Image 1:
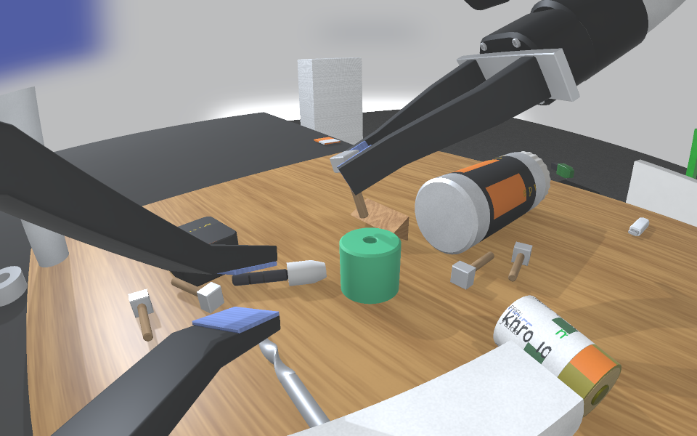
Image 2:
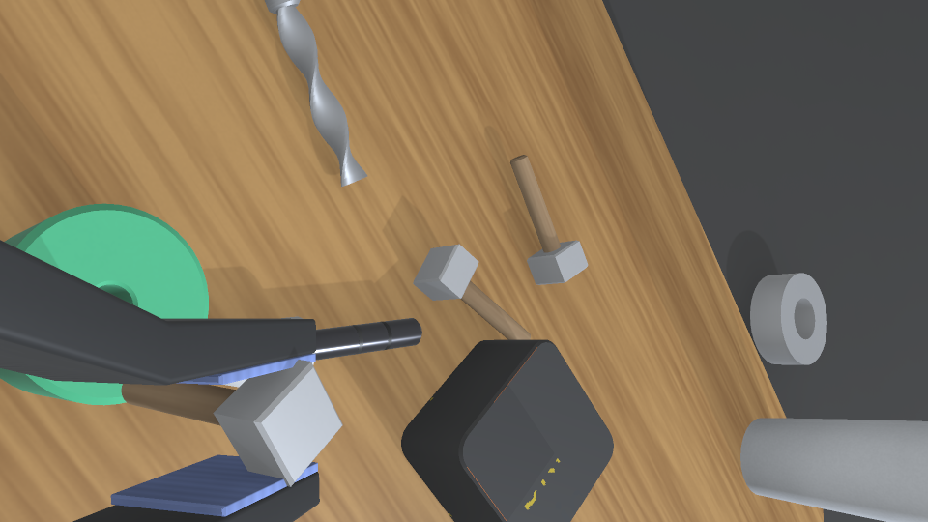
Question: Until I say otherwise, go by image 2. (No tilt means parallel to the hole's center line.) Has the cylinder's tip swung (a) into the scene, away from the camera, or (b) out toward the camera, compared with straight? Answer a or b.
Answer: b

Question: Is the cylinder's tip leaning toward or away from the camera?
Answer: It's leaning toward the camera.

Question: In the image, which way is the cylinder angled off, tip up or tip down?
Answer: Tip up

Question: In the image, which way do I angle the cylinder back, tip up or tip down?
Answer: Tip down

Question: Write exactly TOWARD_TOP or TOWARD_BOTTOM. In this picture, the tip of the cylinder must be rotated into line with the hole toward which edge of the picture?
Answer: TOWARD_BOTTOM

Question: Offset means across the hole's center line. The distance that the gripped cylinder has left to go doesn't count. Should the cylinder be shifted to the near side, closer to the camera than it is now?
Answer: Yes

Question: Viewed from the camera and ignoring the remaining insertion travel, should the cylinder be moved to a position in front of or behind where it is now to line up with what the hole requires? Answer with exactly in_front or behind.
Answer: in_front

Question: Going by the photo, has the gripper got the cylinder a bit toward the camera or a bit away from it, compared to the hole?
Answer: A bit away from the camera, 1.6 mm.

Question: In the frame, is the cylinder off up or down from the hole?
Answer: down

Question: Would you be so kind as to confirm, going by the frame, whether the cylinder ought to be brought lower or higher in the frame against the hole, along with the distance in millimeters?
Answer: Higher, 12.0 mm

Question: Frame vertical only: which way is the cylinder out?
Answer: Toward the bottom
